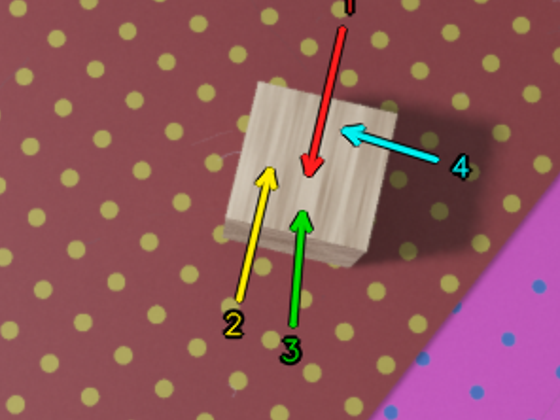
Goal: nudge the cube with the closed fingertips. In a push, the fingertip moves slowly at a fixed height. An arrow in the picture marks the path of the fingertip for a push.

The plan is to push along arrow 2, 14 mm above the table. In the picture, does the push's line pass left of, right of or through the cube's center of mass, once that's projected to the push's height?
Left of it

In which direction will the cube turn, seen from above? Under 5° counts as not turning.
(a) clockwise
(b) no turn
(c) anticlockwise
a
